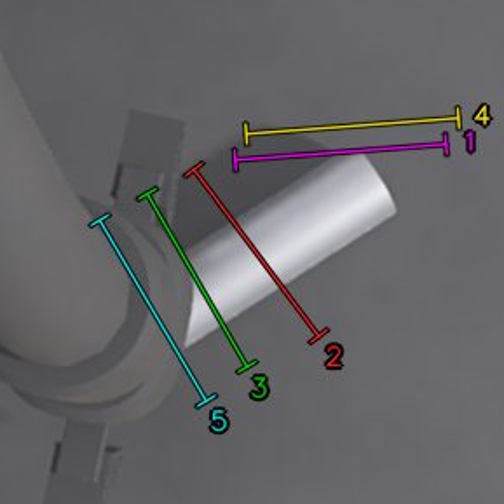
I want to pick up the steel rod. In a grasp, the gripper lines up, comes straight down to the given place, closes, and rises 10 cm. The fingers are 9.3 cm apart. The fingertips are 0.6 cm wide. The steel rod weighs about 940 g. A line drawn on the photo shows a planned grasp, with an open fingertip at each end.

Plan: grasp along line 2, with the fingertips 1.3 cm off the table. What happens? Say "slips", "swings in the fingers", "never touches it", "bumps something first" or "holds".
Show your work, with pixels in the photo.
Open fingertips: (194, 169) and (318, 336)
Way in: clear.
The fingers overlap it by 2.3 cm from their tips.
Width at the pads: 3.5 cm
Once gripped, the pads press on it head-on.
Weight: about 940 g
Center of mass: (257, 253), 0.1 cm horizontally from the middle of where it's gripped
The pads can hold that.
Answer: holds
